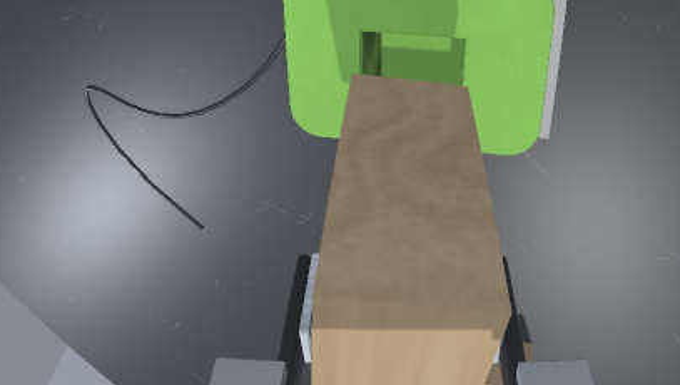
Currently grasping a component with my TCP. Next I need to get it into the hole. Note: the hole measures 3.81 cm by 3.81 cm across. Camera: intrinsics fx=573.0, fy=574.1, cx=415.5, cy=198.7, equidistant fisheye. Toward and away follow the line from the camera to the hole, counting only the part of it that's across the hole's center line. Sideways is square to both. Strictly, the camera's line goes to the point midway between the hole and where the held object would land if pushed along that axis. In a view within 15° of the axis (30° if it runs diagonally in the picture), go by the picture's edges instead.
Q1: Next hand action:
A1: Swing the component's rear end 12° to the left, pivoting on its leading end. Twist it 7° anticlockwise, as seen from its rear end. Shift the component 4.1 mm to the left and 4.6 mm nearer to the camera. Then guide it straight in.
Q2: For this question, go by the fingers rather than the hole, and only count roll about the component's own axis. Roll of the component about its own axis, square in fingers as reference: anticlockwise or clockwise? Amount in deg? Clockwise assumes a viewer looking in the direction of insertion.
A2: Clockwise, 7°
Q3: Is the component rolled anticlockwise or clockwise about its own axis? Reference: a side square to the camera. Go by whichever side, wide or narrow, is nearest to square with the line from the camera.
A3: Clockwise
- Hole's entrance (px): (411, 84)
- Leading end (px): (403, 129)
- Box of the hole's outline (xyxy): [361, 32, 465, 135]
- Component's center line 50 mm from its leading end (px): (402, 226)
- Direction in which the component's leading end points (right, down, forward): [-0.02, -0.60, 0.80]
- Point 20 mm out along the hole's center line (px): (401, 104)
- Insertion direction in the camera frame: [0.17, -0.53, 0.83]
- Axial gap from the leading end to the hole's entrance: 27.4 mm
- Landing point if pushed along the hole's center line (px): (416, 99)
